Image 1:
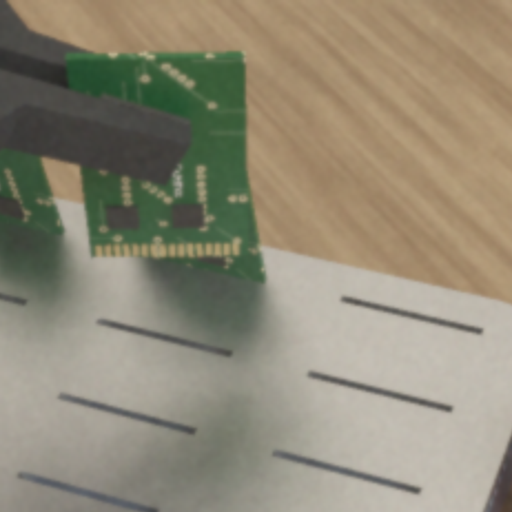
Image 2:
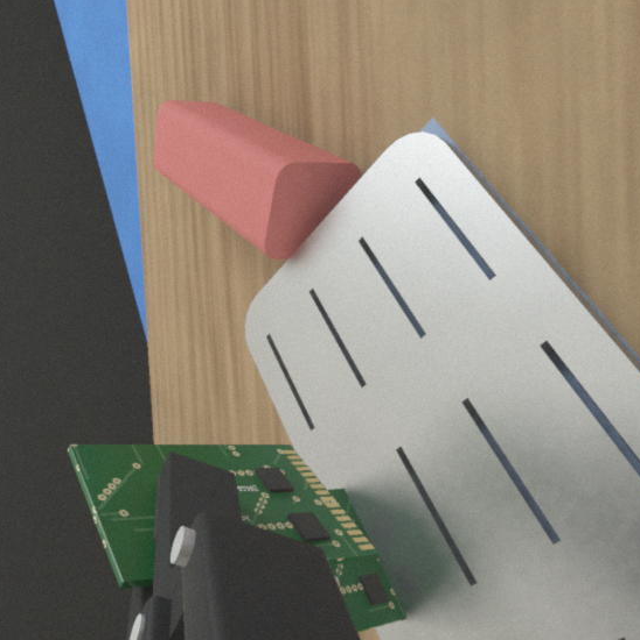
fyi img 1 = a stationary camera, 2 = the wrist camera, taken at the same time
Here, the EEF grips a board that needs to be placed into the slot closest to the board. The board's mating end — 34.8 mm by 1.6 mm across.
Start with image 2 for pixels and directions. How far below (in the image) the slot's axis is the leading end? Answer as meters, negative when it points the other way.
-0.0059
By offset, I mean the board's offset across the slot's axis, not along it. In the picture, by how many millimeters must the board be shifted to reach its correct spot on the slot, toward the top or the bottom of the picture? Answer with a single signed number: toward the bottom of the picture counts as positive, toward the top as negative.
+5.9 mm
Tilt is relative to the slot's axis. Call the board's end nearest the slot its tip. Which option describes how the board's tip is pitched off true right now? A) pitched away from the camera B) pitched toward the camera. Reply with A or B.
B
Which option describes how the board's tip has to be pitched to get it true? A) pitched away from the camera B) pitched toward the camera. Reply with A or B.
A
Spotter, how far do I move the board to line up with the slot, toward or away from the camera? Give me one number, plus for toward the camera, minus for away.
+3.5 mm
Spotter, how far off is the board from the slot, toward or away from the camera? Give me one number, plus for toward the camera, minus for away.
-3.5 mm
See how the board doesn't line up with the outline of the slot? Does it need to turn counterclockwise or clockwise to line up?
clockwise
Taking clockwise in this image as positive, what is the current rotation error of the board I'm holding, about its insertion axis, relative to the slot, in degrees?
-22°
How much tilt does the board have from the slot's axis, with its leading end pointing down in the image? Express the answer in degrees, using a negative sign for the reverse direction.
+2
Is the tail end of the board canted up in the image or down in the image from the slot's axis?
Up
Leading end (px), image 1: (169, 254)
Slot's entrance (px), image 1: (163, 337)
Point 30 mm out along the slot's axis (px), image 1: (141, 257)
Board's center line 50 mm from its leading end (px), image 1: (157, 78)
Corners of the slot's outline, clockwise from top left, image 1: (98, 317), (233, 351), (230, 357), (95, 323)
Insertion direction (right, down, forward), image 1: [0.11, 0.49, 0.86]
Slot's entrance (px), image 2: (433, 512)
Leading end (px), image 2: (330, 496)
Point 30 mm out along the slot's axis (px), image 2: (352, 522)
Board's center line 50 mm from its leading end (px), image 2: (122, 507)
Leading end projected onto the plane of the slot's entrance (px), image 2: (416, 488)
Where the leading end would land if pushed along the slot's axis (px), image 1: (191, 340)
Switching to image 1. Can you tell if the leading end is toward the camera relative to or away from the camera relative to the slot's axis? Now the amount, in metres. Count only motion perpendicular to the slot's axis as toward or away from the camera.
Toward, 0.0029 m
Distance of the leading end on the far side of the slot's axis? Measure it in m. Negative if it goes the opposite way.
-0.0029
